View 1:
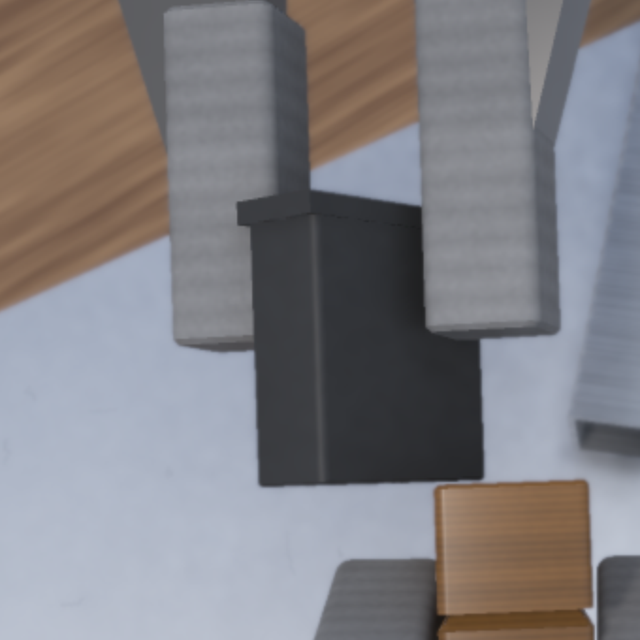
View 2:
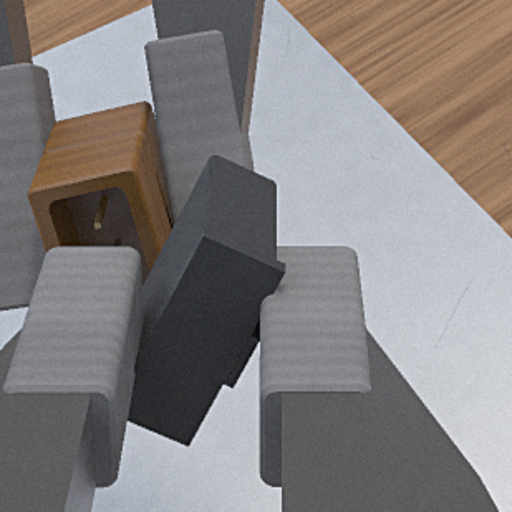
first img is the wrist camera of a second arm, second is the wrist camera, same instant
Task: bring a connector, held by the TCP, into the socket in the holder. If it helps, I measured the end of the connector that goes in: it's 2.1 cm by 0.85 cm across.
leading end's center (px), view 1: (376, 483)
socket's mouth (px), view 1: (511, 482)
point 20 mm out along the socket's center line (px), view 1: (503, 262)
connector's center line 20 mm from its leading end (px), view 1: (368, 260)
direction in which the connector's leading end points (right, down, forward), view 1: [0.04, 1.00, -0.03]
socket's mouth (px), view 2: (110, 276)
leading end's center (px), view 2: (206, 242)
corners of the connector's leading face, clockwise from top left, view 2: (212, 151), (279, 182), (200, 328), (135, 300)
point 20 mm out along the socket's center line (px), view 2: (91, 360)
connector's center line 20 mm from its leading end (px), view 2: (198, 322)
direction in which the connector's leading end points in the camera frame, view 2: [0.00, -0.36, 0.93]
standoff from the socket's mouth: 0.3 mm
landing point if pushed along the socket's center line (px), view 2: (206, 240)
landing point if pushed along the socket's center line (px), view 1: (376, 487)

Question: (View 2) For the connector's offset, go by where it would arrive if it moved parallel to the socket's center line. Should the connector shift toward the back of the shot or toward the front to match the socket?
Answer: Toward the back

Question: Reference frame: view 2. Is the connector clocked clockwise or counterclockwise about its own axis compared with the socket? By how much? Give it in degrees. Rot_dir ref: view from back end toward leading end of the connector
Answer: clockwise, 40.1 degrees

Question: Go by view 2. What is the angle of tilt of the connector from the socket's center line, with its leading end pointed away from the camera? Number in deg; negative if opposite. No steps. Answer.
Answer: 0.0

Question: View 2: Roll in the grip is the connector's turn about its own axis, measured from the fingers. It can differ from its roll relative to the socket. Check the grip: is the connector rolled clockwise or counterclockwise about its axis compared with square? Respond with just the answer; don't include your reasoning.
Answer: clockwise

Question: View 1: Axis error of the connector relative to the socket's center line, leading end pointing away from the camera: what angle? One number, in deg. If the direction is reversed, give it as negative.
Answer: 0.0
